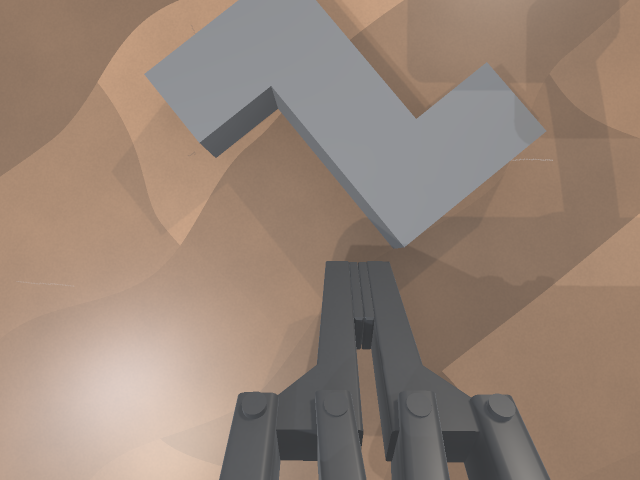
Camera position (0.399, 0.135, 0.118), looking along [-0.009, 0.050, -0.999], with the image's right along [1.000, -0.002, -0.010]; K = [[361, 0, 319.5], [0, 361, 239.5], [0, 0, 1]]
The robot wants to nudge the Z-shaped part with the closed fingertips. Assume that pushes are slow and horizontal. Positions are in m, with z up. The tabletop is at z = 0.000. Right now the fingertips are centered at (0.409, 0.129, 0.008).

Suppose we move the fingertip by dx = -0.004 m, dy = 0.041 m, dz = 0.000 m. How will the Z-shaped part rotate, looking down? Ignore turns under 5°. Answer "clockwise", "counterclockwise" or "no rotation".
counterclockwise

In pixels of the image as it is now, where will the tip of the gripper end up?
(343, 143)
